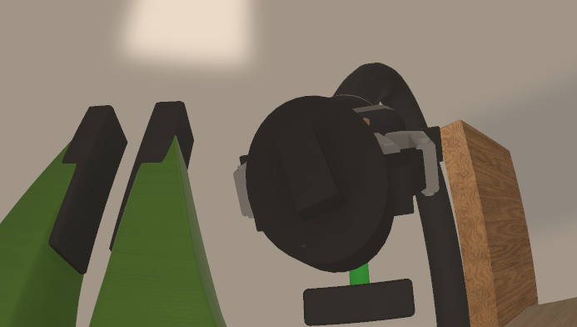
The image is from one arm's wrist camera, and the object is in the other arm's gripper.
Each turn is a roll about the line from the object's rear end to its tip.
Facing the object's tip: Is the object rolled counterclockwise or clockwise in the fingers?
counterclockwise
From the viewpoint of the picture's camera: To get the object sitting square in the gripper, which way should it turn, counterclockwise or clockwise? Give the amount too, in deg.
clockwise, 15°
